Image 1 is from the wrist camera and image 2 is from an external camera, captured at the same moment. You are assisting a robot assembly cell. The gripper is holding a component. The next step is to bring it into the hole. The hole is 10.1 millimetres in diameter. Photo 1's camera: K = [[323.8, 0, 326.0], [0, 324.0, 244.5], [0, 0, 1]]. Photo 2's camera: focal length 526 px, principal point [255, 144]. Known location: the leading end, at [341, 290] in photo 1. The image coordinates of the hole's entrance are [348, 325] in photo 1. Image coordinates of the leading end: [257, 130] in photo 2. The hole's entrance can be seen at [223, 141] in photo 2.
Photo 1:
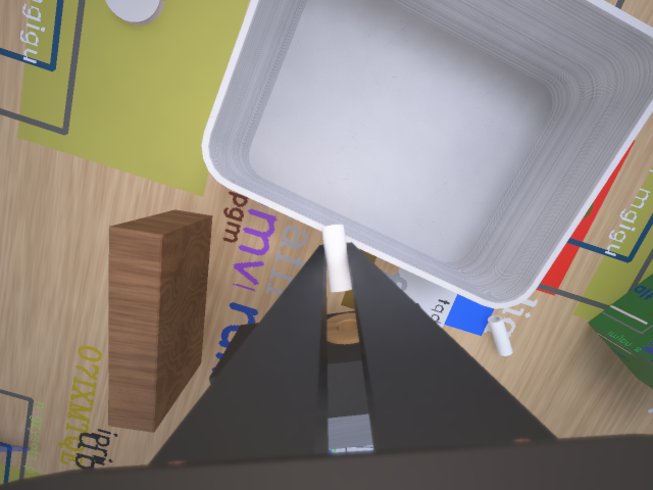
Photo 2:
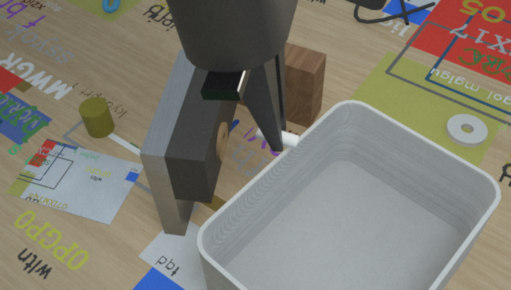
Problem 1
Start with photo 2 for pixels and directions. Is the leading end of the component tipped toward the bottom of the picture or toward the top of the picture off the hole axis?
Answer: up
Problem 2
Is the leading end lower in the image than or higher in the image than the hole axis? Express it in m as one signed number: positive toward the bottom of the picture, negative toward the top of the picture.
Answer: -0.009
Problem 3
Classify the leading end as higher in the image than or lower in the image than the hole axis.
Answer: higher
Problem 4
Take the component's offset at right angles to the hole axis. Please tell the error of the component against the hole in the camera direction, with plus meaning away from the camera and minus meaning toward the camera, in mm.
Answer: -10 mm
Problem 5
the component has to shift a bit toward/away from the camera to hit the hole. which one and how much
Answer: away, 10 mm
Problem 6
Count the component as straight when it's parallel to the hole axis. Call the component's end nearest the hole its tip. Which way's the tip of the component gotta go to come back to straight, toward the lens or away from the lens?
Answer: Away
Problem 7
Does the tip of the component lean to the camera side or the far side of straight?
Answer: It leans to the camera side, by 13°.
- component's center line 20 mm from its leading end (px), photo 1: [334, 238]
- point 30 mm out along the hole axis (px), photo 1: [338, 259]
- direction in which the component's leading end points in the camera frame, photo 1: [0.13, 0.99, -0.06]
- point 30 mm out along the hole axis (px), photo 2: [271, 147]
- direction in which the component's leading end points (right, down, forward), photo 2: [-0.95, -0.28, -0.10]
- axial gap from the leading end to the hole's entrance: 0.021 m
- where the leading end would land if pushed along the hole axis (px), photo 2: [222, 126]
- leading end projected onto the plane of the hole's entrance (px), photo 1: [348, 341]
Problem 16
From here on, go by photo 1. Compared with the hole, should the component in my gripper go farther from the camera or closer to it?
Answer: It should go farther from the camera.
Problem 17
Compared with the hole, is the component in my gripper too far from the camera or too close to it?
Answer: It's too close to the camera.
